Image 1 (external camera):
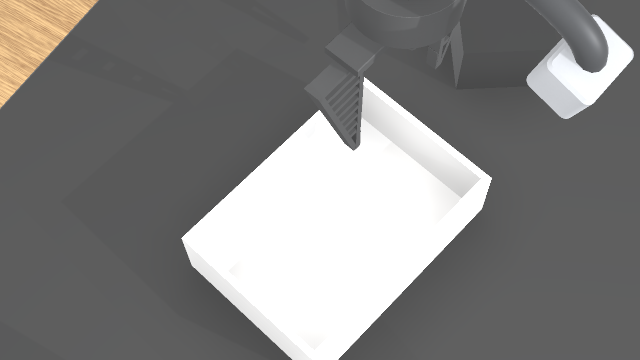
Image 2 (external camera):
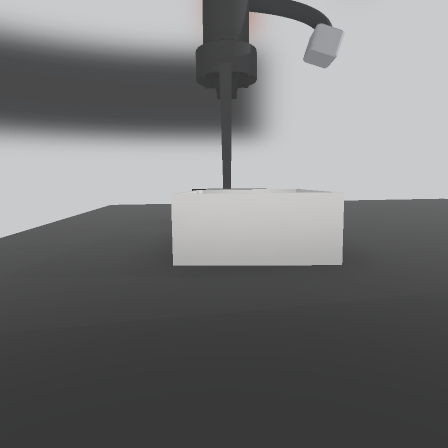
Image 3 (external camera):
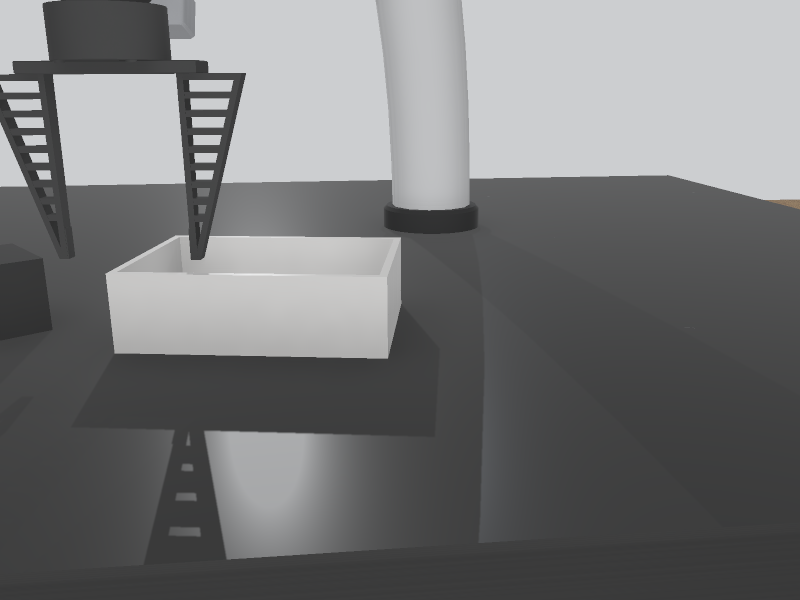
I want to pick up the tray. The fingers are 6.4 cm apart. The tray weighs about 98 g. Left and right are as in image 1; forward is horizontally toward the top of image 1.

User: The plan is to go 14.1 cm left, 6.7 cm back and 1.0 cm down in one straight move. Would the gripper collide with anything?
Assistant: Yes
